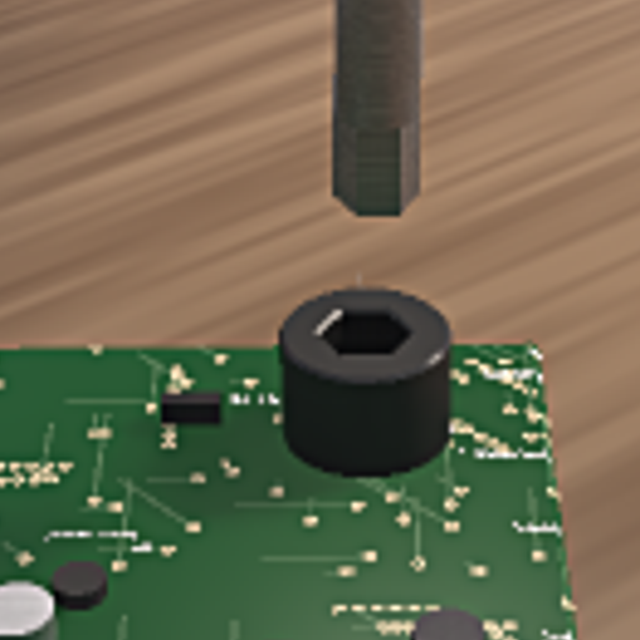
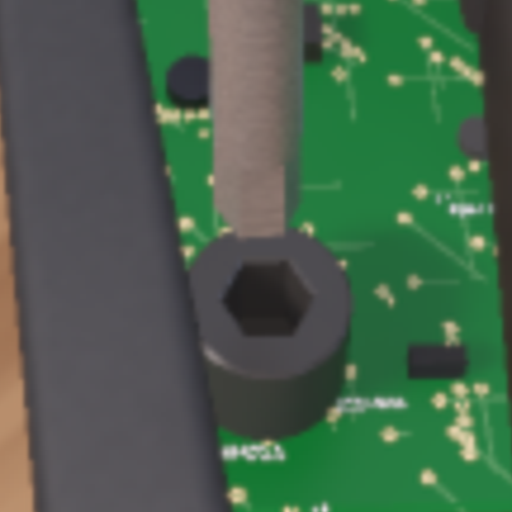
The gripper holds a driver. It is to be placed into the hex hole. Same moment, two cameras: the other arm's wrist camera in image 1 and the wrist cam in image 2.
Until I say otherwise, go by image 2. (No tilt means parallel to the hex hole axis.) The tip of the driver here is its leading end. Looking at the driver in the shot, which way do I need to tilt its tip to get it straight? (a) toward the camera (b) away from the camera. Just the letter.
b
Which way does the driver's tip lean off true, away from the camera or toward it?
Toward
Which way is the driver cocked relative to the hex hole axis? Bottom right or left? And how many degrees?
right, 2°
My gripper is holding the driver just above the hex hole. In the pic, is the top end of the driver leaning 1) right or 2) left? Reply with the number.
2
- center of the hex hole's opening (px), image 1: (364, 331)
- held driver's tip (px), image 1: (375, 199)
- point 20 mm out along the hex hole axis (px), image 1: (361, 147)
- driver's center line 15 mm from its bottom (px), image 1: (377, 61)
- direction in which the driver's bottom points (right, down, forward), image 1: [0.01, 0.92, 0.39]
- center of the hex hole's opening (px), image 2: (267, 295)
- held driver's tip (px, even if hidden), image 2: (258, 208)
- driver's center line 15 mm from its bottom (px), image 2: (257, 97)
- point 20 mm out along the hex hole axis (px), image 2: (273, 168)
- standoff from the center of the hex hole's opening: 1.43 cm
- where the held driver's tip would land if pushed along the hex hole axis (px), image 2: (254, 297)
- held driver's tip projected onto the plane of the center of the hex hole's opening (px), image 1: (378, 329)
